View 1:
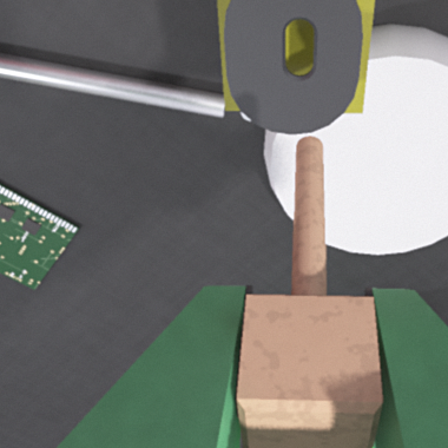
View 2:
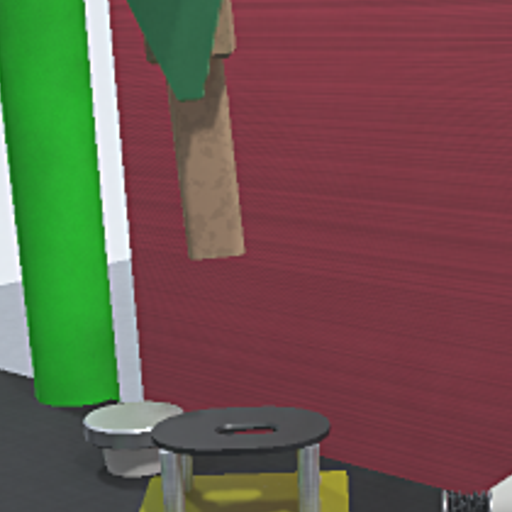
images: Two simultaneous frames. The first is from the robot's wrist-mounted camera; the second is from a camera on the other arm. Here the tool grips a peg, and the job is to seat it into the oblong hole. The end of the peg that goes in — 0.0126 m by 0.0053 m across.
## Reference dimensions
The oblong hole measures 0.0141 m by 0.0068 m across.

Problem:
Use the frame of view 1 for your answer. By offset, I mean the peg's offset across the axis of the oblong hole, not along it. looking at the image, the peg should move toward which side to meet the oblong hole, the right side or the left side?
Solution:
the left side

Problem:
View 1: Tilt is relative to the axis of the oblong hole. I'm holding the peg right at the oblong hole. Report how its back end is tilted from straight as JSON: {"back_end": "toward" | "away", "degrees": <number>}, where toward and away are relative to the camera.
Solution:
{"back_end": "away", "degrees": 3}

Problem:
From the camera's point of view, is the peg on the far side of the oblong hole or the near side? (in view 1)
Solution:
The far side

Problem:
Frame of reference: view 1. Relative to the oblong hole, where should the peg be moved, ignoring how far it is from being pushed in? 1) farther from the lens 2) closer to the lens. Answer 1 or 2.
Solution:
2

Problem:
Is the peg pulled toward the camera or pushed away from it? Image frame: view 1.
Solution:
pushed
